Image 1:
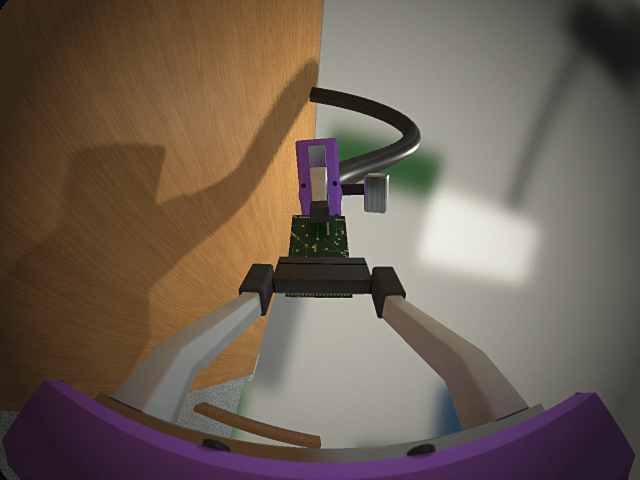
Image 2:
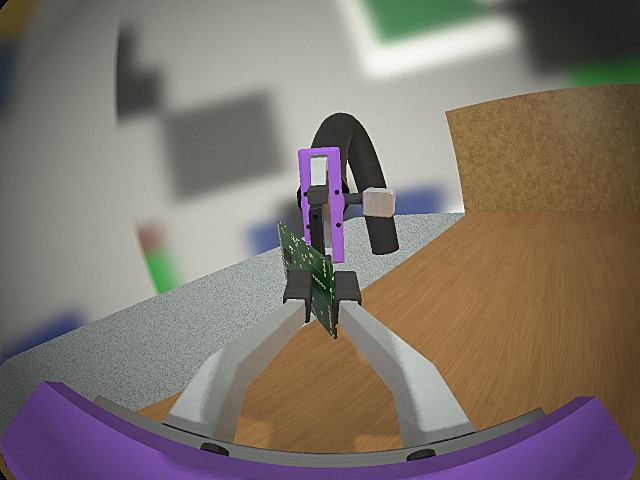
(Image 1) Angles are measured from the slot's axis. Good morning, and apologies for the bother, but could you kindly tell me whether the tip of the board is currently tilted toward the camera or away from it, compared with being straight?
Away
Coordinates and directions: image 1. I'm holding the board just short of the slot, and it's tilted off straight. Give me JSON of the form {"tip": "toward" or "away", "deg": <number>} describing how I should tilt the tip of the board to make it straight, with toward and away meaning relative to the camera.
{"tip": "toward", "deg": 28}
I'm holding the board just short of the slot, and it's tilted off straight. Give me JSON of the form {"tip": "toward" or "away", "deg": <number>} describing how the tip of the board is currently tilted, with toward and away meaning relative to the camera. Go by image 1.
{"tip": "away", "deg": 28}
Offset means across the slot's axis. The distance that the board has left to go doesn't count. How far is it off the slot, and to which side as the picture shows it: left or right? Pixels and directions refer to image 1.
1.8 mm to the left
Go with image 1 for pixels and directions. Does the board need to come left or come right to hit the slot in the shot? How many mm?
Right, 1.8 mm
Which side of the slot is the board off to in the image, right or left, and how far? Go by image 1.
Left, 1.8 mm
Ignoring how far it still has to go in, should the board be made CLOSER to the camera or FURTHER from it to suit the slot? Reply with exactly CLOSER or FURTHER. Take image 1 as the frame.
CLOSER
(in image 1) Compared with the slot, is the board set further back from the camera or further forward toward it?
Further back
